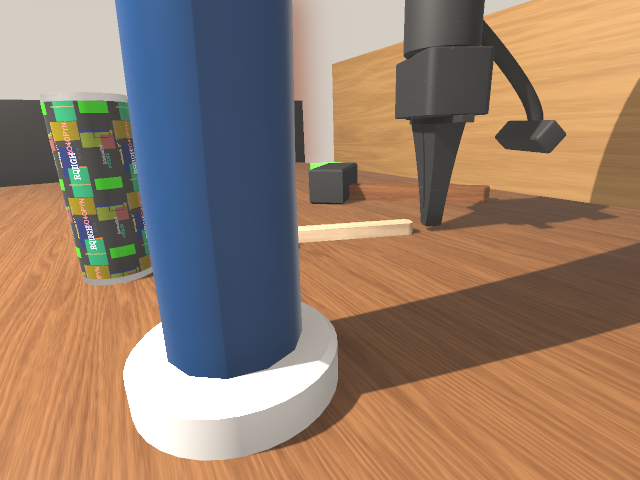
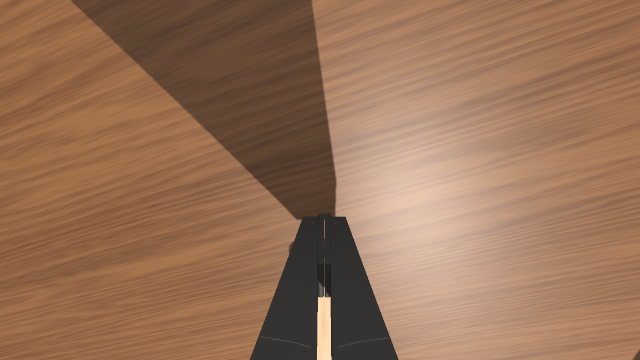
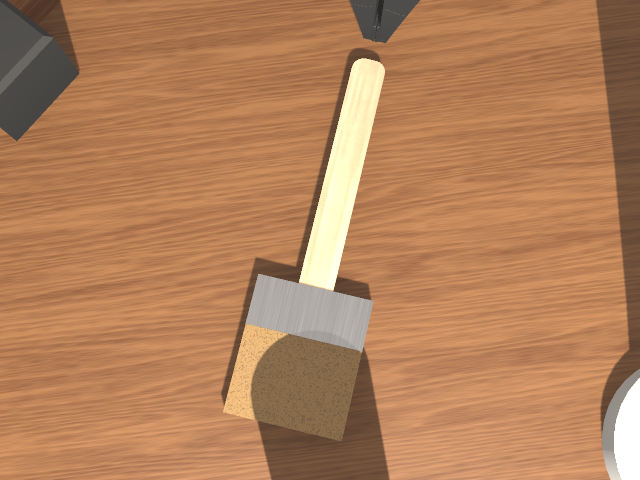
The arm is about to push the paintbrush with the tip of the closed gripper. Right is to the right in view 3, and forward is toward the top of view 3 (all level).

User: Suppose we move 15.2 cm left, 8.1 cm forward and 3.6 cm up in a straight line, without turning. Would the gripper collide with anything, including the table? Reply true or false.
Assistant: false
